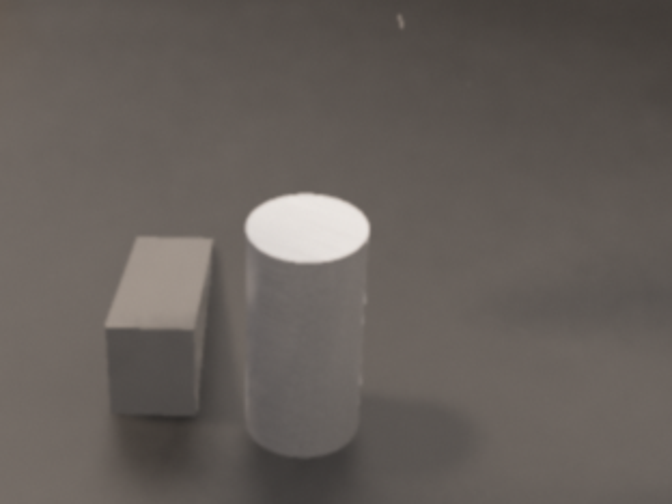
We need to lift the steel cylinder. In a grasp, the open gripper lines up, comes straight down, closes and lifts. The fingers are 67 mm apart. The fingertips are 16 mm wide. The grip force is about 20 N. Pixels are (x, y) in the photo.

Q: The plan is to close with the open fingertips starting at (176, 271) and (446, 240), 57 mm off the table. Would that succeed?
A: Yes.
